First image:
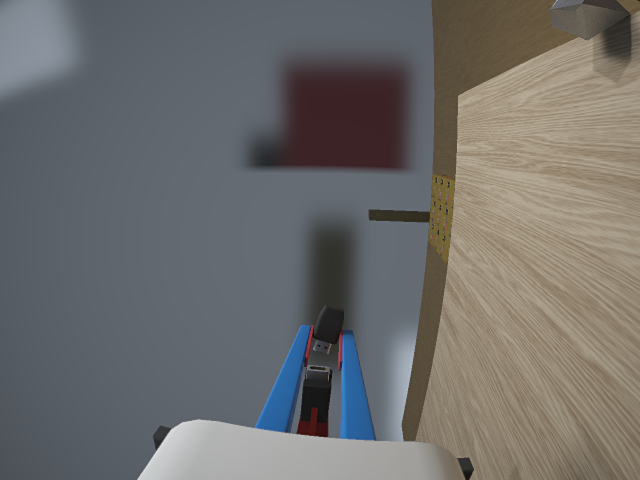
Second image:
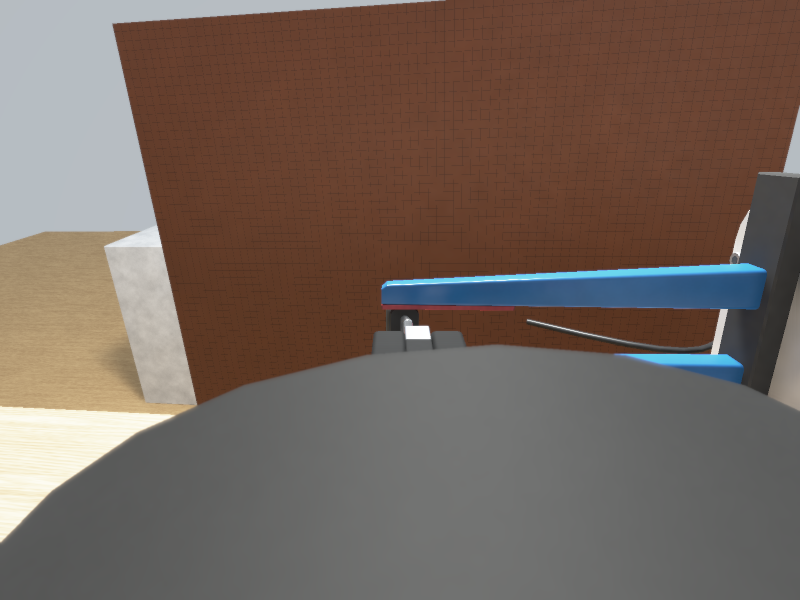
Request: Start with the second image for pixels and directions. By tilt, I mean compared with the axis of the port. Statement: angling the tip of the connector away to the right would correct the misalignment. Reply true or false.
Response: false
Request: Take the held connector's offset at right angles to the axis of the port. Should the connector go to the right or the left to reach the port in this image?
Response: The right
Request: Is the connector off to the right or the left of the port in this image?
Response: The left
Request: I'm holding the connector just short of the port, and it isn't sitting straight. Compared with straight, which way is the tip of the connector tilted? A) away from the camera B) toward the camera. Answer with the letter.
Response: B
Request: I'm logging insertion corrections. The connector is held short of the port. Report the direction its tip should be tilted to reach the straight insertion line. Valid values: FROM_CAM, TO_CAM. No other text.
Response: FROM_CAM
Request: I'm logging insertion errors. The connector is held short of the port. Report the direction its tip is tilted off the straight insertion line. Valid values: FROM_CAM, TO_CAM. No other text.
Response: TO_CAM
